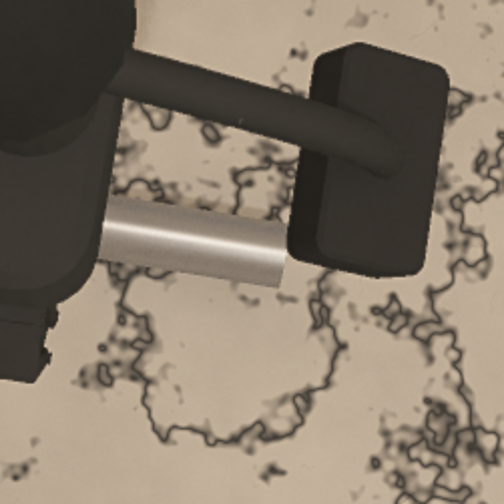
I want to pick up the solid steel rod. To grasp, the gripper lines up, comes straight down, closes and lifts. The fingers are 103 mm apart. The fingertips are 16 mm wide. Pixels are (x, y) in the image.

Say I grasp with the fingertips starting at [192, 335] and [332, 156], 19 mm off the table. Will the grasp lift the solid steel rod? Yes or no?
No
